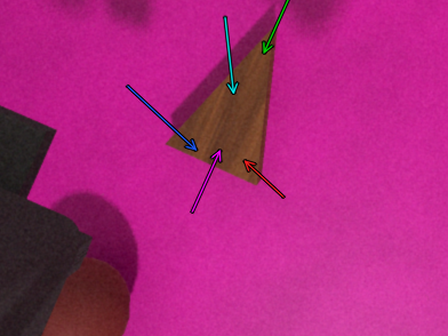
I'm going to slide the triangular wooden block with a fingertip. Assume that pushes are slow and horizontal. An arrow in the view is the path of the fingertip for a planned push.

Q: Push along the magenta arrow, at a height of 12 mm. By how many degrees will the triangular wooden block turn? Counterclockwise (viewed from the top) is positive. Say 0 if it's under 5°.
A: 0
